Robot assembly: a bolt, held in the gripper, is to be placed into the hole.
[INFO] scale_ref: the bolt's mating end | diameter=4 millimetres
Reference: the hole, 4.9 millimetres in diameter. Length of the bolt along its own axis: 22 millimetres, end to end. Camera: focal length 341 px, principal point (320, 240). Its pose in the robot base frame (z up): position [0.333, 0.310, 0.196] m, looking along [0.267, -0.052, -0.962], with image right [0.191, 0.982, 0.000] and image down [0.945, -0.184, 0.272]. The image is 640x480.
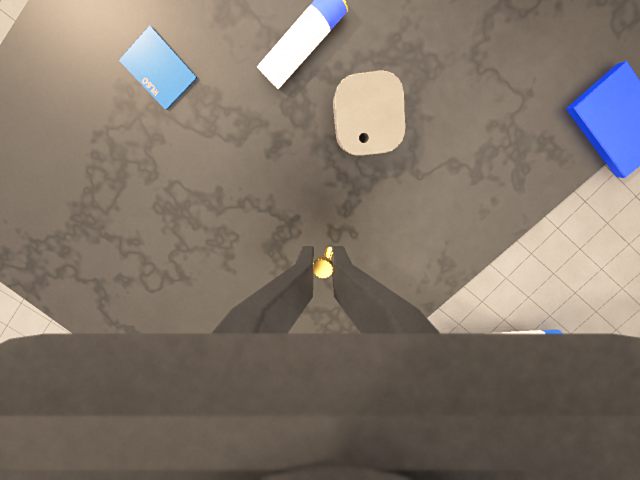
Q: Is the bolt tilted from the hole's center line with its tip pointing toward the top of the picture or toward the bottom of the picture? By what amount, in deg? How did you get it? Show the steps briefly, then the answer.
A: Tip at (329, 250)
20 mm back along its center line: (323, 267)
If it were straight, that would be at (330, 263)
The difference has a component of 4.7 px toward the bottom of the picture
At about 1.99 px/mm, that's 4.7 / 1.99 = 2.4 mm
Its back end leans asin(2.4 / 20) = 7° that way, so its tip points toward the top of the picture
Final answer: up, 7 deg
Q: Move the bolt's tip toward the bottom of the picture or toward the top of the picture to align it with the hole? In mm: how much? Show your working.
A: Tip at (329, 250), hole at (363, 137)
Gap along the axis ≈ 3.3 mm
Pushed straight in, it lands at (329, 248)
Its miss has a component of 110.4 px toward the bottom of the picture
Scale that way ≈ 1.94 px/mm
Offset = 110.4 / 1.94 = 56.9 mm
Final answer: up, 56.9 mm
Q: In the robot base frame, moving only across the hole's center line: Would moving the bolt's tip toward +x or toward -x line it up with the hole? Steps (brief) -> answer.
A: Move to the right ≈ 16.5 mm, along [0.19, 0.98, 0.00]
Move toward the bottom of the picture ≈ -57.0 mm, along [0.98, -0.19, 0.00]
x: 16.5 × 0.19 + -57.0 × 0.98 = -52.7 mm
Final answer: -x
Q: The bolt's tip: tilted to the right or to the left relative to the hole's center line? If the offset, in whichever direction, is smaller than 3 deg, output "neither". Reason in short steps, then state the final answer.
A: Tip at (329, 250)
20 mm back along its center line: (323, 267)
If it were straight, that would be at (330, 263)
The difference has a component of 7.7 px to the left
At about 2.11 px/mm, that's 7.7 / 2.11 = 3.6 mm
Its back end leans asin(3.6 / 20) = 10° that way, so its tip points to the right
Final answer: right
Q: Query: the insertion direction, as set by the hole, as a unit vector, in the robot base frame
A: [0.00, 0.00, -1.00]
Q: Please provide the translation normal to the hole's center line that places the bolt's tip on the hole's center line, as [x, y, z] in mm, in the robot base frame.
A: [-52.8, 27.1, 0.0]
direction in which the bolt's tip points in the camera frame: [0.18, -0.38, 0.91]
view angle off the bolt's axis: 26 deg
